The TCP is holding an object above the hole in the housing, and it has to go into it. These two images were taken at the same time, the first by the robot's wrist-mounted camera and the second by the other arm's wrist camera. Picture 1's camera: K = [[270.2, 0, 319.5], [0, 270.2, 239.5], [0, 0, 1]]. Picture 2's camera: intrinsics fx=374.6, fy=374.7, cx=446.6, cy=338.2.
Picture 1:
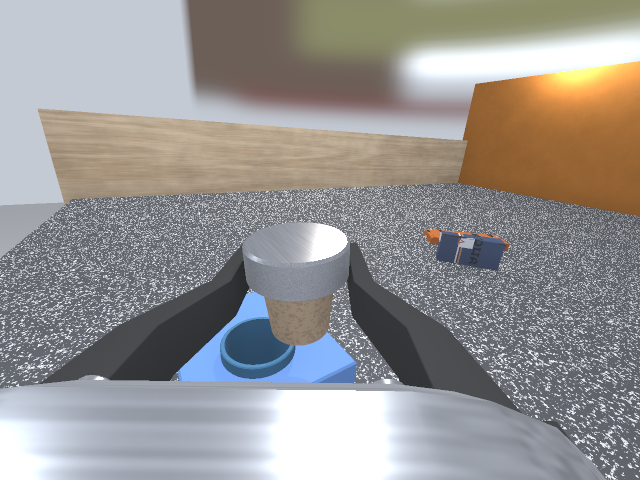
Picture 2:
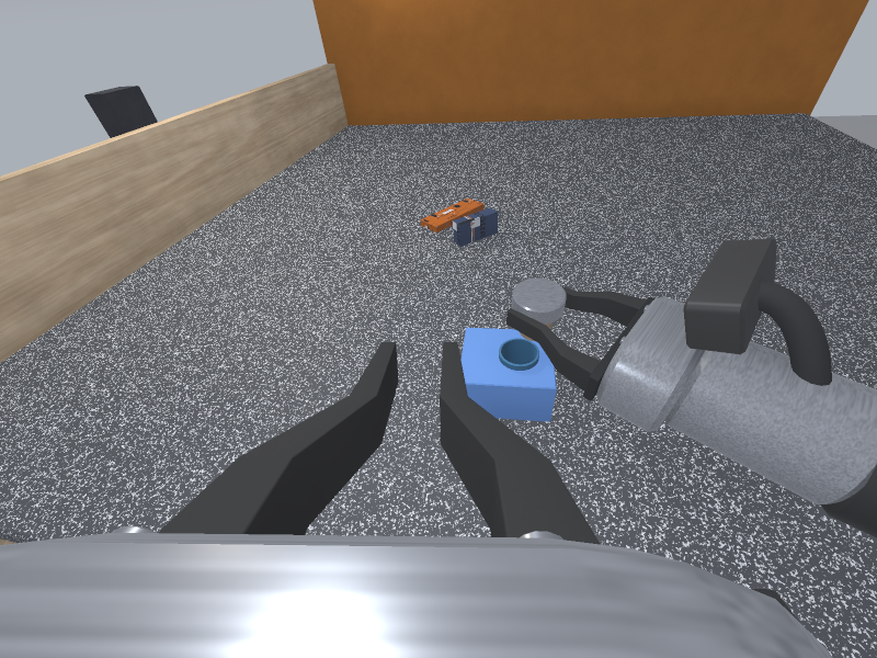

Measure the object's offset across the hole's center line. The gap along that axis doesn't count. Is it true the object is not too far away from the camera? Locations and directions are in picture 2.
No
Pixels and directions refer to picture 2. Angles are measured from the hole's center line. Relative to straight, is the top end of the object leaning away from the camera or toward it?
It leans 4 degrees toward the camera.
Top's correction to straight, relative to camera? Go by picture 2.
4° away from the camera.
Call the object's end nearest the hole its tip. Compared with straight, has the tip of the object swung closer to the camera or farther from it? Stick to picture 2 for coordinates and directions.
farther
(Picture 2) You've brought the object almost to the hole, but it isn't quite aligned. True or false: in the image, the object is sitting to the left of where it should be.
False
